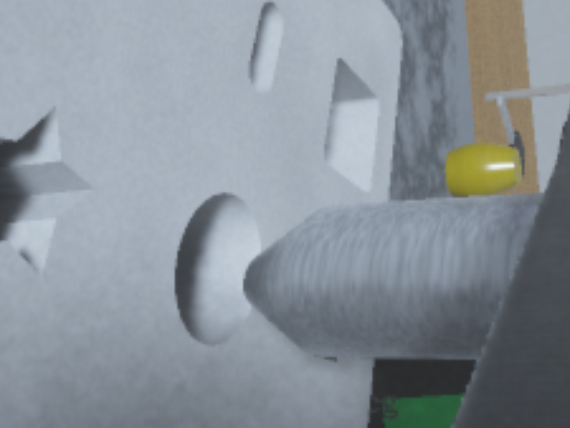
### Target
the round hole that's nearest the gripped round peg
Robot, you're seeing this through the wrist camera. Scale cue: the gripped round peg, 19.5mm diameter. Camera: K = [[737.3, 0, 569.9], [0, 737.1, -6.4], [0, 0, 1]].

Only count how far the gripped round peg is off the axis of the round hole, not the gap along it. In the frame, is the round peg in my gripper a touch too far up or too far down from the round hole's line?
down
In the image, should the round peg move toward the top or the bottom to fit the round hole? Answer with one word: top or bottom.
top
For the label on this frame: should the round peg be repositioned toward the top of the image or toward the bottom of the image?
Top
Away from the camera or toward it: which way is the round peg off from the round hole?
away
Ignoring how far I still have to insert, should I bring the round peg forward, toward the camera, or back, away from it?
I should bring it forward.
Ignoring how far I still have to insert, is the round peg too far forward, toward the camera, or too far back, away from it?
It's too far back.
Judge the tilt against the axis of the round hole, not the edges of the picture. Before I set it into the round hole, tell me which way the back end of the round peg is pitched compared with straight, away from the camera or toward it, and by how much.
Toward the camera by 10°
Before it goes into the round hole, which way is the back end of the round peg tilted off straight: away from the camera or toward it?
The back end is tilted 10° toward the camera.
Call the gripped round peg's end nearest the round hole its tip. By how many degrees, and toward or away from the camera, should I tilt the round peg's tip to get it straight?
10 degrees, toward the camera.
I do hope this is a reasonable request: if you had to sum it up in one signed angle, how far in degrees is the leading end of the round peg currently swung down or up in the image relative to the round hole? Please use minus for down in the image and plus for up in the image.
+3°
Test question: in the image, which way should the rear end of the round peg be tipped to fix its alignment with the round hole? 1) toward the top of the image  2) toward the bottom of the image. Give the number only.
1
